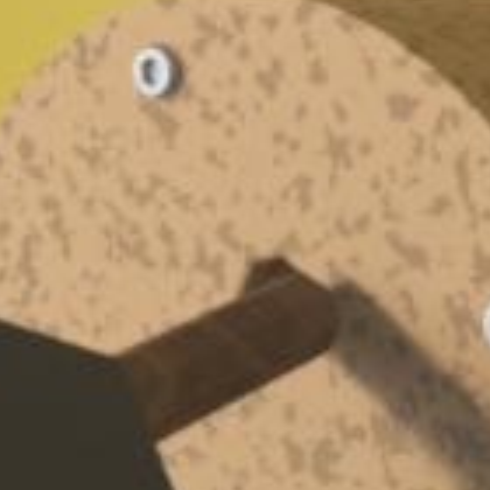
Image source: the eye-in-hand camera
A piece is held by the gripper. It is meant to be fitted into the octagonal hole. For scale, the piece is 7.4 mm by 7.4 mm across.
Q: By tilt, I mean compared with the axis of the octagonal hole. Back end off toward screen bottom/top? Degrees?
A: Toward screen bottom, 8°
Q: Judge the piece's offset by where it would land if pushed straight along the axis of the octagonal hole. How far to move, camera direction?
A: 6.6 mm away from the camera.
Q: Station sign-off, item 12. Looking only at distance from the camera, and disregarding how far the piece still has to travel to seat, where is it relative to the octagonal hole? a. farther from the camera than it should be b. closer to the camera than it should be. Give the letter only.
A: b
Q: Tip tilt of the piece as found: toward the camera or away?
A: As found, the tip is tilted 5° away from the camera.
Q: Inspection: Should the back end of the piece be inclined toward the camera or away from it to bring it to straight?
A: The back end should be inclined 5° away from the camera.
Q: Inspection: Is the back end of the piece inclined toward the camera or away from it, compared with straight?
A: The back end is inclined 5° toward the camera.
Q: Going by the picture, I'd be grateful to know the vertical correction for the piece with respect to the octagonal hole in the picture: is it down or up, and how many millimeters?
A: Up, 1.4 mm
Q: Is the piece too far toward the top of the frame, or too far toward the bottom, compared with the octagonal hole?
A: Too far toward the bottom
